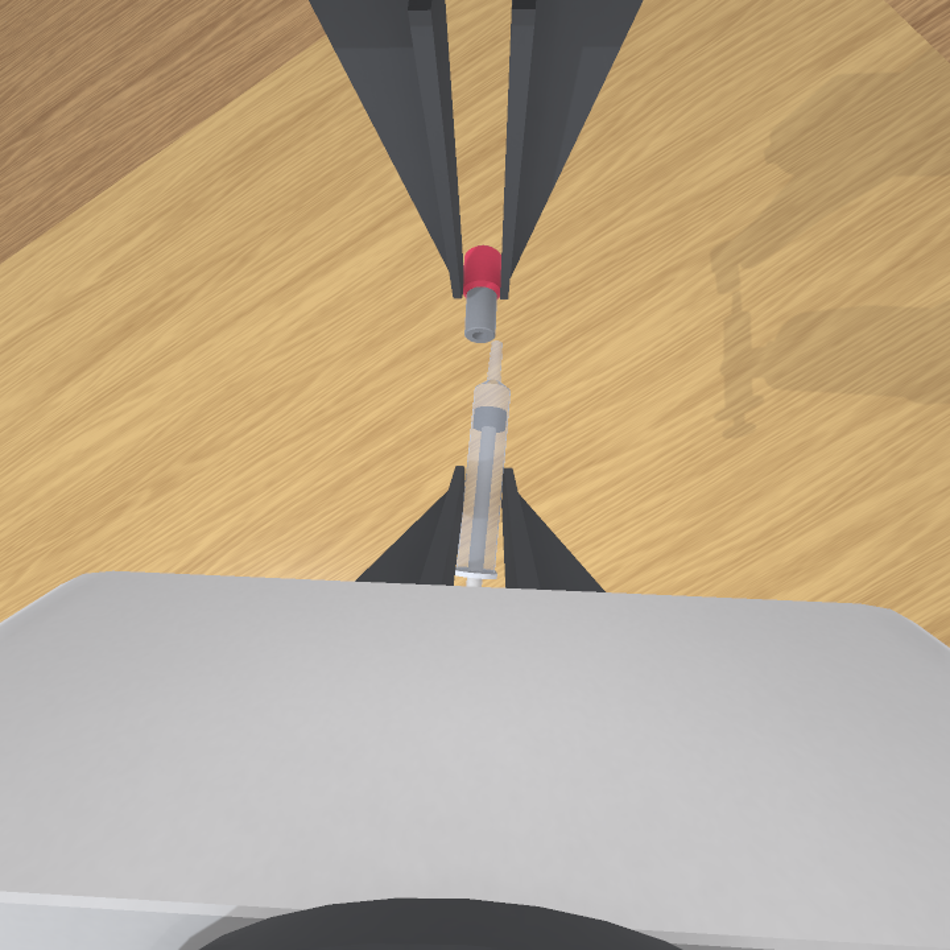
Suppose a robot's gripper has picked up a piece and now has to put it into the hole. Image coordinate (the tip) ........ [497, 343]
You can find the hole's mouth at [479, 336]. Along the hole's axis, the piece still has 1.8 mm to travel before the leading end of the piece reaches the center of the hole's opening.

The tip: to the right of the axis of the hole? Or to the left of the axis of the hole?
Right
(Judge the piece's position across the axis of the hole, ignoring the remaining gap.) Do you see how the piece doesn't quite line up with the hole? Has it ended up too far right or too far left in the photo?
It's ended up too far right.
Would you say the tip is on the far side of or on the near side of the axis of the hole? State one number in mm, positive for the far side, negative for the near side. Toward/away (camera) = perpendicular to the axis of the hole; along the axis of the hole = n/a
1.2
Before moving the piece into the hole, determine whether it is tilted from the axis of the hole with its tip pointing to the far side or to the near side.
Near side
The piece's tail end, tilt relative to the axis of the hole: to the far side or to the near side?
Far side
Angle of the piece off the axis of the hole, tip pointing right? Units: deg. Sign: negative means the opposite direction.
3
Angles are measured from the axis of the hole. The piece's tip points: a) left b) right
b
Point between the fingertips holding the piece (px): [483, 481]
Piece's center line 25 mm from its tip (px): [490, 410]
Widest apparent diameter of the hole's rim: 15 px
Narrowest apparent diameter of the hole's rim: 8 px
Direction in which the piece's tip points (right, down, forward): [0.10, -0.98, 0.15]
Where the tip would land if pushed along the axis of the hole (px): [497, 338]
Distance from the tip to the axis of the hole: 6.3 mm
